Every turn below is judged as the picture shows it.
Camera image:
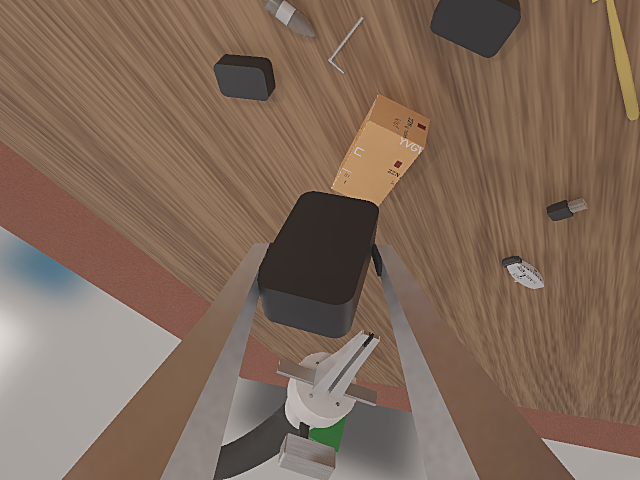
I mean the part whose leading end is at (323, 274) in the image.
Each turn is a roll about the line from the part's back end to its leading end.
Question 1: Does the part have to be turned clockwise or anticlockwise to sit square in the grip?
anticlockwise

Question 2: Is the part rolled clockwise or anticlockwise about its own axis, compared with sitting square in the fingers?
clockwise
